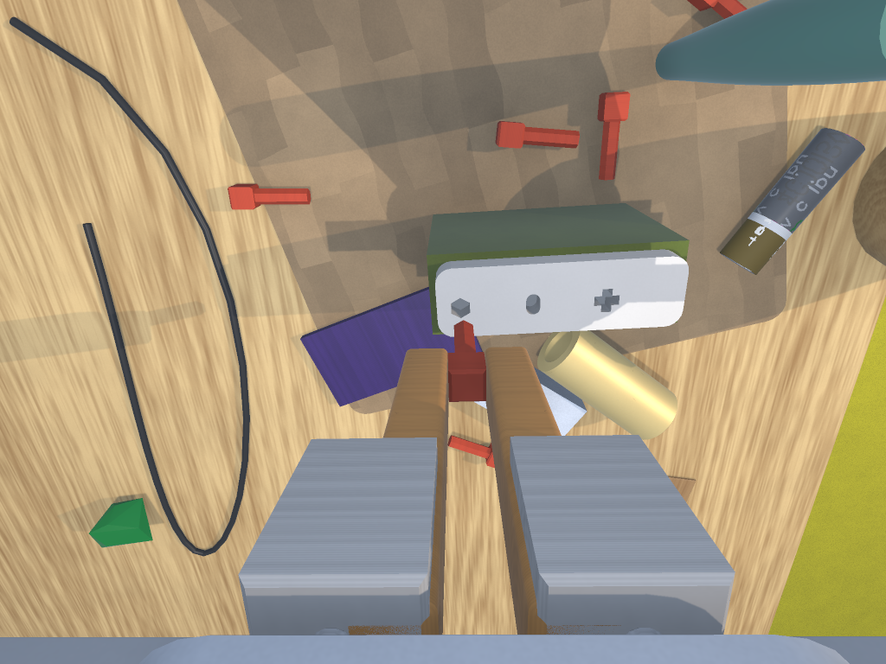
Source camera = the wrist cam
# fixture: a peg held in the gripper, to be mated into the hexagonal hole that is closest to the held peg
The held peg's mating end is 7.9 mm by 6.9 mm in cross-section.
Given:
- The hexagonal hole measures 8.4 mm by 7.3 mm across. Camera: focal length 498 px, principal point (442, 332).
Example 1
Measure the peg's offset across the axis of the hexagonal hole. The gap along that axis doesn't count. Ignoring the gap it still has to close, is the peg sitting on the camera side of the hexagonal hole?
No

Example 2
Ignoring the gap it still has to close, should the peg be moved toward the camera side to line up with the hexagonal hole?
Yes

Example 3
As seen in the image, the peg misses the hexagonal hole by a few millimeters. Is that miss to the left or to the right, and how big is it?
To the right, 1 mm

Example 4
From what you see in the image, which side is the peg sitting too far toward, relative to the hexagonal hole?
The right
